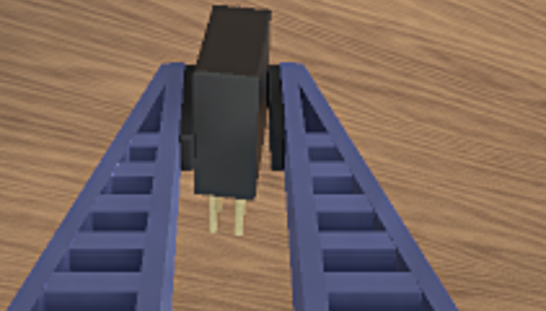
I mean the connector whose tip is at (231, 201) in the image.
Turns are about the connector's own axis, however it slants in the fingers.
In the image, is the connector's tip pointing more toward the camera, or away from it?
Away
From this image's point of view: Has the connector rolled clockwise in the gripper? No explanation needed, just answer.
Yes
